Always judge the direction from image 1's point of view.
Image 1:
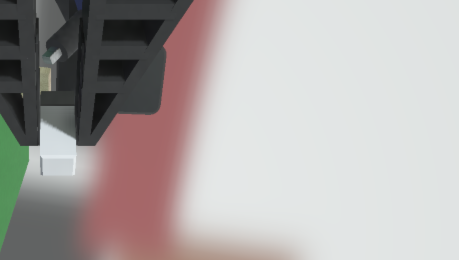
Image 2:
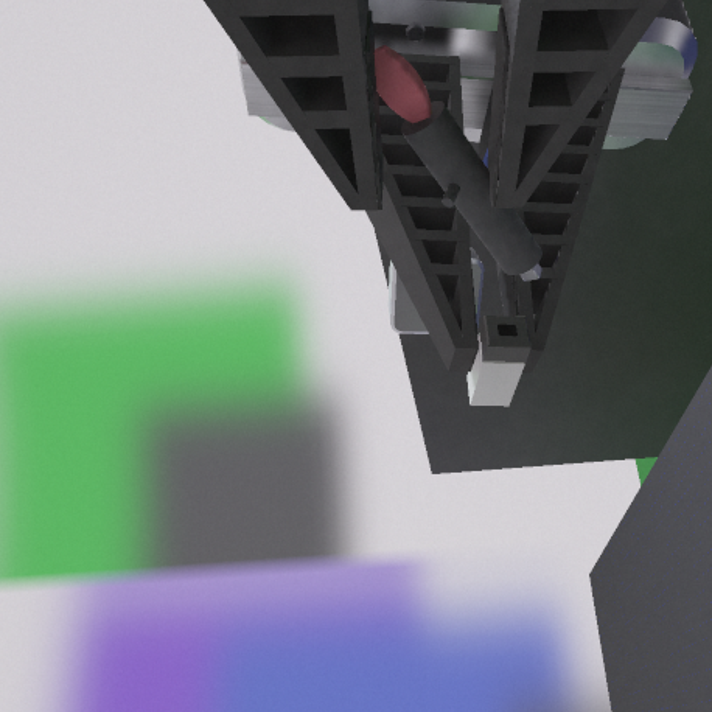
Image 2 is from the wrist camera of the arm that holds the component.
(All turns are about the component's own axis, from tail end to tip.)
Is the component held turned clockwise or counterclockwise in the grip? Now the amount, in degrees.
counterclockwise, 23°

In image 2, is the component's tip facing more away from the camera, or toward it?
away
